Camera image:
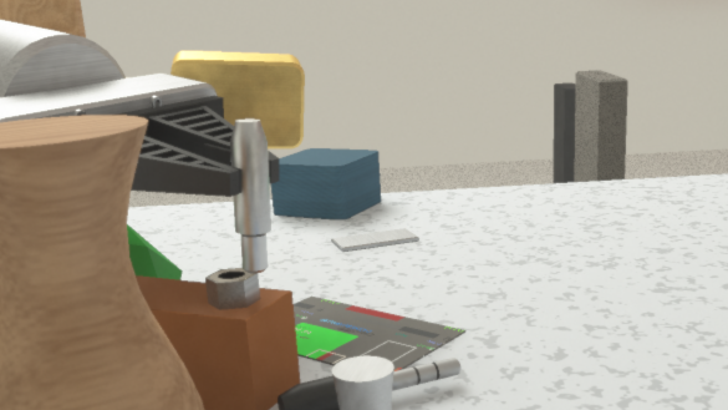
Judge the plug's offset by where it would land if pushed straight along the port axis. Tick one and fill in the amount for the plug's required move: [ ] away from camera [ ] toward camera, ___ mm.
Away from camera, 4.1 mm
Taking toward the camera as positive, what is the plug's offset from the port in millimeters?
4.1 mm
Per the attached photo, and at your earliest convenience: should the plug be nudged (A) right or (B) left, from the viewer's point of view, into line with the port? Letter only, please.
B
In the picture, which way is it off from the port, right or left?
right
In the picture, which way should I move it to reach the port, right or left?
left
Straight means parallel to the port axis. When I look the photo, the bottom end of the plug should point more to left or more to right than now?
right
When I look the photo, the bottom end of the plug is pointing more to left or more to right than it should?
left
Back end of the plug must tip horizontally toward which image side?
Left
